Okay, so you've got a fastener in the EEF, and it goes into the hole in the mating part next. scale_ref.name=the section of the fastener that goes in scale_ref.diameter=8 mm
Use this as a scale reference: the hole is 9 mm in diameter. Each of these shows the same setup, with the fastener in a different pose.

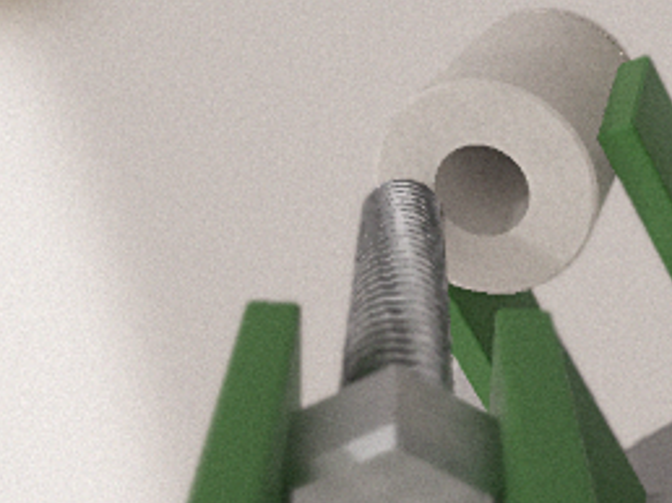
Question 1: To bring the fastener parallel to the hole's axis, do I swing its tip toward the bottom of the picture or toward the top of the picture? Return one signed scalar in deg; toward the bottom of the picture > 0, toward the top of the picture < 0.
0.0
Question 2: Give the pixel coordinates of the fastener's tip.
[401, 214]
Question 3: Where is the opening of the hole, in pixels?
[481, 191]
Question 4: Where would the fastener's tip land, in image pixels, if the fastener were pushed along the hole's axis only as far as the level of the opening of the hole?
[406, 209]
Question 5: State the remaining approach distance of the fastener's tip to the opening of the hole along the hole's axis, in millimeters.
1.3 mm

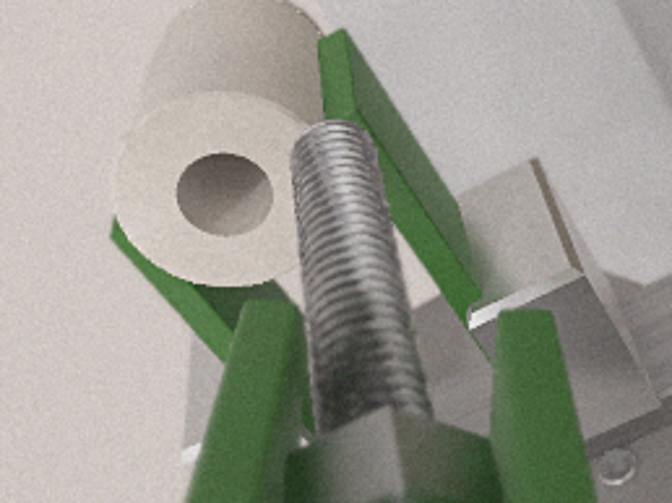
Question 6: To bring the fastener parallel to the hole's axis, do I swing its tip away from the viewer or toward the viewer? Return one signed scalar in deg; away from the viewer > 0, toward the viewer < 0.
6.1
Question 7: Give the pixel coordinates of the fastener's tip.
[332, 154]
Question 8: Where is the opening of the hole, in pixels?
[224, 195]
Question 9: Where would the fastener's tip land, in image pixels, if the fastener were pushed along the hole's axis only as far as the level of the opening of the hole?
[332, 143]
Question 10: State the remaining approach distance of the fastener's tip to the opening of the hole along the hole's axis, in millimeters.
2.1 mm

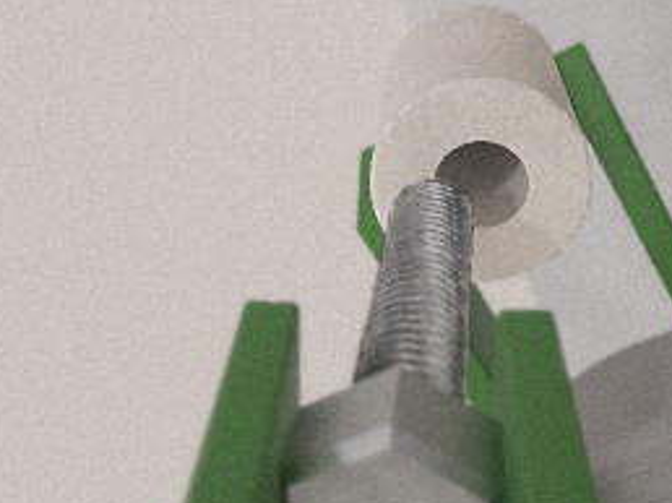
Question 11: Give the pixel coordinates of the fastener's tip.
[432, 215]
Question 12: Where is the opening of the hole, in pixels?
[481, 185]
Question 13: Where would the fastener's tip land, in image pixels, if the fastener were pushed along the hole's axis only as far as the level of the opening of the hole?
[432, 203]
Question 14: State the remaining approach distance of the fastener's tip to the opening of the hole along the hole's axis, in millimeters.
2.7 mm

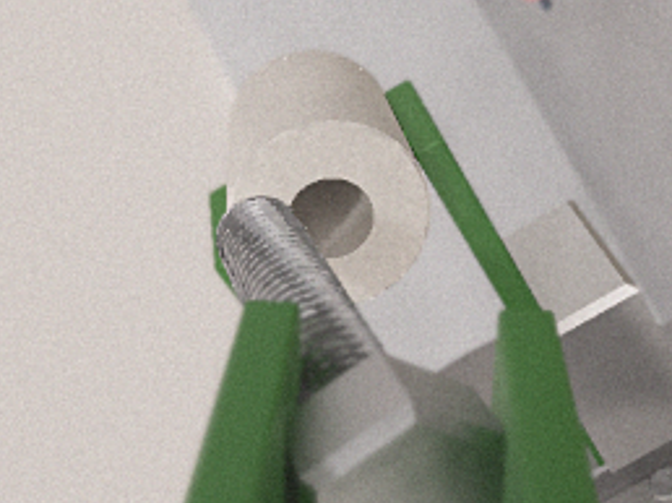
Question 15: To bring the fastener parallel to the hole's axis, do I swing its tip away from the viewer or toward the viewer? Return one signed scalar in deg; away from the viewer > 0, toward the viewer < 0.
-0.4
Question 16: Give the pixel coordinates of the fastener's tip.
[256, 234]
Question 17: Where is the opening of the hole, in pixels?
[330, 218]
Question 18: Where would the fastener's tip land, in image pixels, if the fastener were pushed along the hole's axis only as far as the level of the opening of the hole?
[254, 193]
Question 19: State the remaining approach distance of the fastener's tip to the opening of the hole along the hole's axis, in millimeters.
9.9 mm
